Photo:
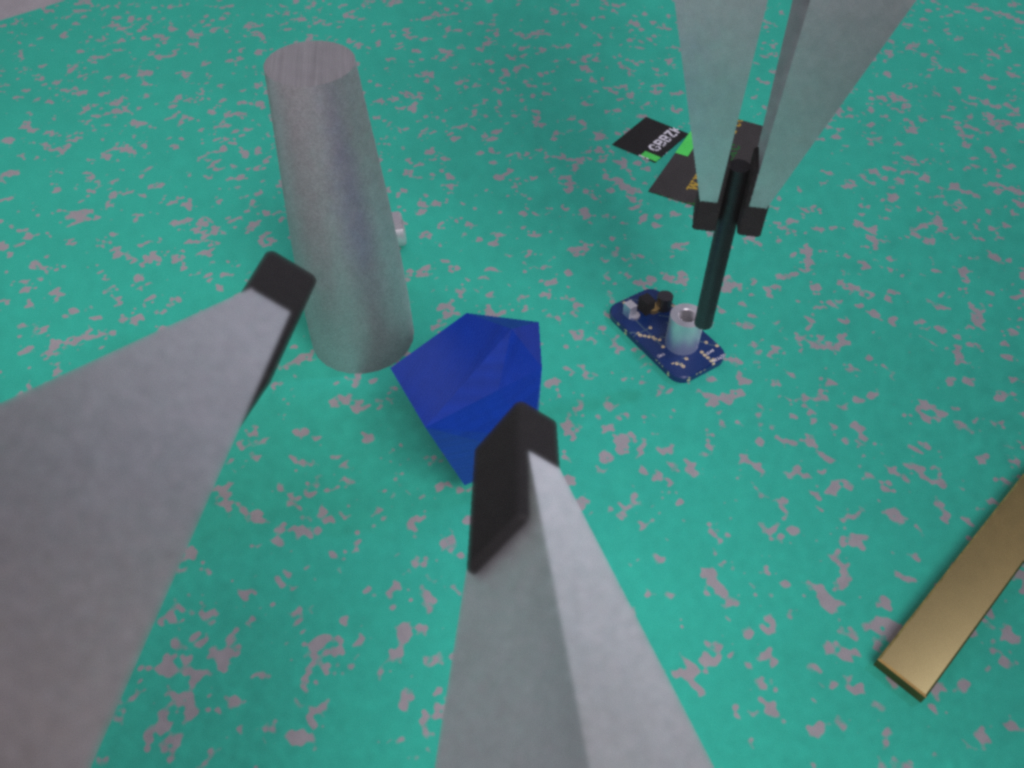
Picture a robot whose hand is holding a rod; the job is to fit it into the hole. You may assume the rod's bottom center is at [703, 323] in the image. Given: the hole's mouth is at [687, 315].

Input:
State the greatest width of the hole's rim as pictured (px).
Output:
18
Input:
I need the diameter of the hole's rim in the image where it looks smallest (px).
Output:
12
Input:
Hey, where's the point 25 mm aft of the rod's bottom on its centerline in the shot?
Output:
[714, 274]
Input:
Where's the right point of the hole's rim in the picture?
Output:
[696, 317]
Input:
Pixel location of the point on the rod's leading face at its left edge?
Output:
[694, 321]
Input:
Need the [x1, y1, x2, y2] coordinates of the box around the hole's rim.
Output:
[678, 309, 696, 321]
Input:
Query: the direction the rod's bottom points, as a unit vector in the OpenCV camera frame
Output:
[0.02, 0.63, 0.78]
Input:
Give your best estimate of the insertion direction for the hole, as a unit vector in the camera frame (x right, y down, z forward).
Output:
[0.00, 0.65, 0.76]
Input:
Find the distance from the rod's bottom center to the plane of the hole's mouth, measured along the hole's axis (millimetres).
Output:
15.7
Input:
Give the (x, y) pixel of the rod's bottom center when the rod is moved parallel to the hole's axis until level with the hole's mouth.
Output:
[696, 351]
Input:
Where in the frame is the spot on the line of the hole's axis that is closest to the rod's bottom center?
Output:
[694, 286]
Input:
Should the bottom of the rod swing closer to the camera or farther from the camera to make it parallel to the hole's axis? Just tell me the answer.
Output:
closer
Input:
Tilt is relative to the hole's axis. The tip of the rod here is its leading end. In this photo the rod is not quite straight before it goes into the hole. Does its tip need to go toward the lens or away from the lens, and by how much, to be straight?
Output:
Toward the lens, 2.3°
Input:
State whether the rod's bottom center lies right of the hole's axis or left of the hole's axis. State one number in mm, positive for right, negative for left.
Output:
6.5
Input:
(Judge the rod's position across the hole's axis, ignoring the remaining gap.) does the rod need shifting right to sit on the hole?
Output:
no
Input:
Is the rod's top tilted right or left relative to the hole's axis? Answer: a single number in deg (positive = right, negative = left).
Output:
-0.6
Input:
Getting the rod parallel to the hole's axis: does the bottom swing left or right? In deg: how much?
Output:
0.6° left
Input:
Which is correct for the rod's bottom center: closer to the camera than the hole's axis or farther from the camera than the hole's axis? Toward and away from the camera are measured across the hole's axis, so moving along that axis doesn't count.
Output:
closer
